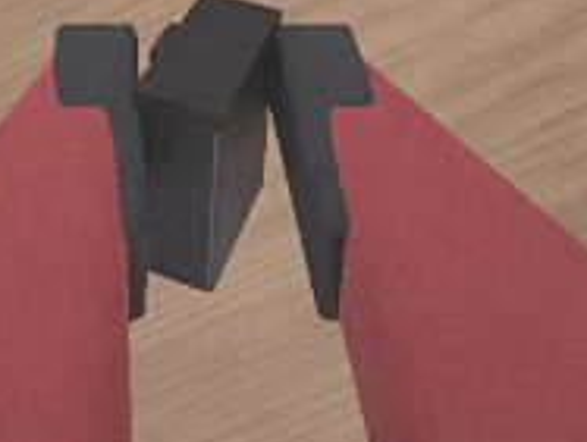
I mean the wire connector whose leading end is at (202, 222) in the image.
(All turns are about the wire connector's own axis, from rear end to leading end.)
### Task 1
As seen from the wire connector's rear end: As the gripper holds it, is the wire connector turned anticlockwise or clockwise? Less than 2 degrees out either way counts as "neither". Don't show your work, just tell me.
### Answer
Clockwise
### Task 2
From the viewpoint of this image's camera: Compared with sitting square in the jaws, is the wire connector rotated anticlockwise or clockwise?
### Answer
Clockwise
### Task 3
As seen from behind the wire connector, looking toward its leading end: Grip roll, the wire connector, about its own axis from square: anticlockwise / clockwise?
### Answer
Clockwise
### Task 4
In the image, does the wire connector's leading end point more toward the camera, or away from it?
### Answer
Away
